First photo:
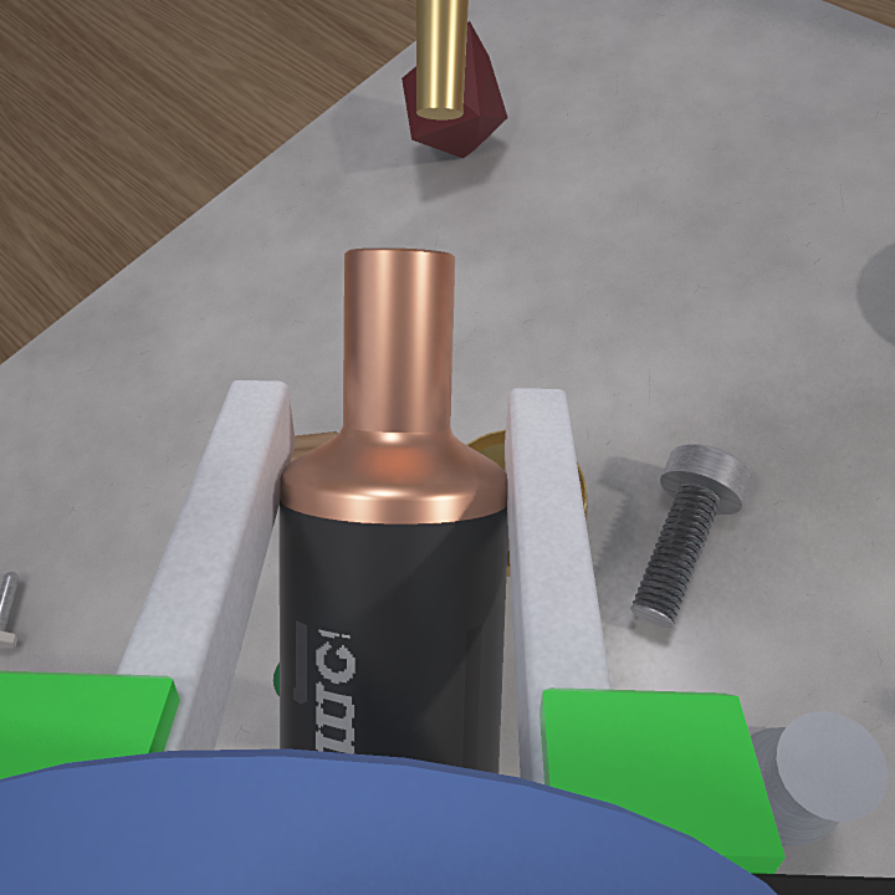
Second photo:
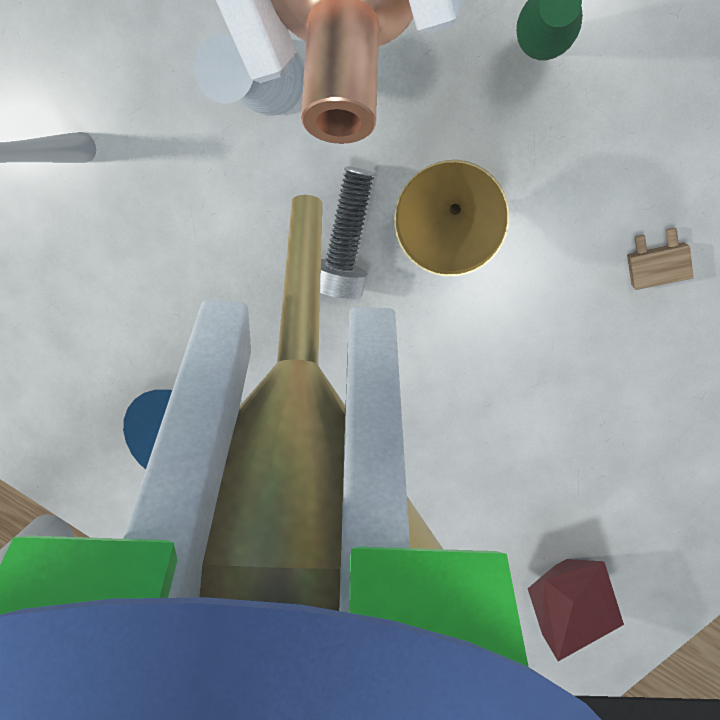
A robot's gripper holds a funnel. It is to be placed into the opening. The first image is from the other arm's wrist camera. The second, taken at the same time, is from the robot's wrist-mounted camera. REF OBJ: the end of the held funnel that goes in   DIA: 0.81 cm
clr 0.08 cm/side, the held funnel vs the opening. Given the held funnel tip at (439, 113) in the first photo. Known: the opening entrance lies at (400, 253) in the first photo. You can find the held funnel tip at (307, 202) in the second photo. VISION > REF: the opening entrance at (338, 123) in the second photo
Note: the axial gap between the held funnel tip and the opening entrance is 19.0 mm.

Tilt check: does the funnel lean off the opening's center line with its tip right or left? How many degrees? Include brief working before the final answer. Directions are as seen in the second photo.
Tip at (307, 202)
50 mm back along its center line: (293, 442)
If it were straight, that would be at (292, 442)
The difference has a component of 0.2 px right
At about 5.33 px/mm, that's 0.2 / 5.33 = 0.0 mm
Its tail end leans asin(0.0 / 50) = 0° that way
=> 0 degrees

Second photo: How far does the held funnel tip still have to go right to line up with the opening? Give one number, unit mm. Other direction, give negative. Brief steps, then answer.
Tip at (307, 202), opening at (338, 123)
Gap along the axis ≈ 19.0 mm
Pushed straight in, it lands at (311, 122)
Its miss has a component of 26.9 px left
Scale that way ≈ 4.66 px/mm
Offset = 26.9 / 4.66 = 5.8 mm
=> 5.8

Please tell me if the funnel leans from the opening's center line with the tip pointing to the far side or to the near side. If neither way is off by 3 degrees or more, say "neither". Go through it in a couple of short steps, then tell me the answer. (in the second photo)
If it were straight, the funnel would be seen about 62° from end-on
It's seen about 62° from end-on
Its tail end leans 62 - 62 = 0°
=> neither
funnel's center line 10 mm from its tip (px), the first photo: (441, 37)
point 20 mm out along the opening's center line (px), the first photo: (402, 109)
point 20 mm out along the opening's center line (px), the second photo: (334, 207)
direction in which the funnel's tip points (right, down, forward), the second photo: [0.03, -0.97, 0.25]
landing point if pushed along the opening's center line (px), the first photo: (436, 252)
